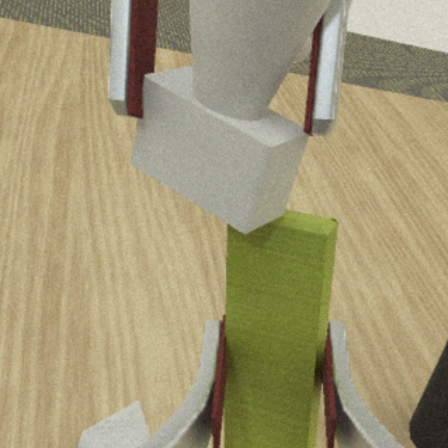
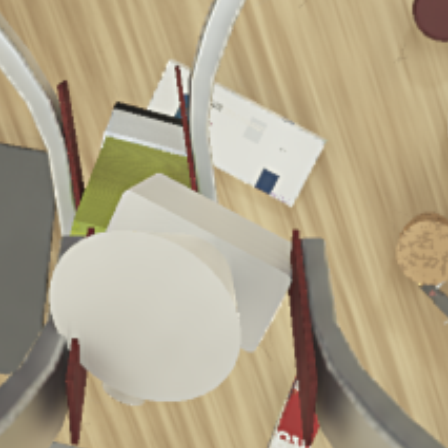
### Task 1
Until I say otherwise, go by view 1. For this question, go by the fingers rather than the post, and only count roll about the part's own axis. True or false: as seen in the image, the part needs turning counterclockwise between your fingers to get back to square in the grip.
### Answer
True

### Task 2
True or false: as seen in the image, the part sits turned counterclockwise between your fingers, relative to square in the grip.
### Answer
False

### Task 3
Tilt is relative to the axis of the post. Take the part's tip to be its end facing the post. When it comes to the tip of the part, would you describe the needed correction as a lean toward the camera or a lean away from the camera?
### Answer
Toward

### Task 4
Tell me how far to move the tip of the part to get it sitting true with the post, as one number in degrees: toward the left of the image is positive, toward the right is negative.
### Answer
-13°

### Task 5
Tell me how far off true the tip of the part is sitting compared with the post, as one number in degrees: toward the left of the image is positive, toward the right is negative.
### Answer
13°

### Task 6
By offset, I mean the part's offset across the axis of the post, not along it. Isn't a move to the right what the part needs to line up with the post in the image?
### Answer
Yes

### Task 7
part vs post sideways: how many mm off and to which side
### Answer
12.4 mm, left

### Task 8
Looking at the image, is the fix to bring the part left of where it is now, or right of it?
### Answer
The fix is to bring it right.

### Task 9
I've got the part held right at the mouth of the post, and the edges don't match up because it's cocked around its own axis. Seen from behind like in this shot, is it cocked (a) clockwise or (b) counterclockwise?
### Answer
a

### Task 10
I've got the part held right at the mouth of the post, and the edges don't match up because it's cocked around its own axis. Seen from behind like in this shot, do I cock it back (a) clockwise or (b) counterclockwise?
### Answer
b
